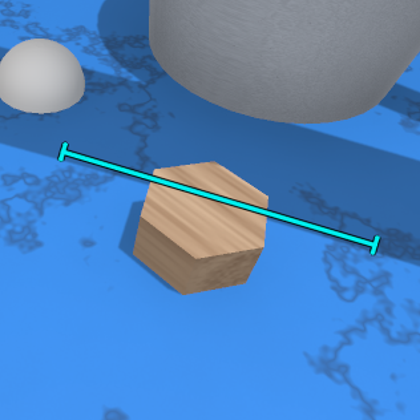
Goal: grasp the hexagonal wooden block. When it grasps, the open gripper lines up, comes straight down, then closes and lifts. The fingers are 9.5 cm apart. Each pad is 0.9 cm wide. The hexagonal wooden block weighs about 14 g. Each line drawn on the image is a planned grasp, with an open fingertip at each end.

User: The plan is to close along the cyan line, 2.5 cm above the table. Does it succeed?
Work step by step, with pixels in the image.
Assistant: Open fingertips: (63, 151) and (374, 245)
Way in: clear.
Between the pads: nothing. They close 0.6 cm short of it.
Answer: No
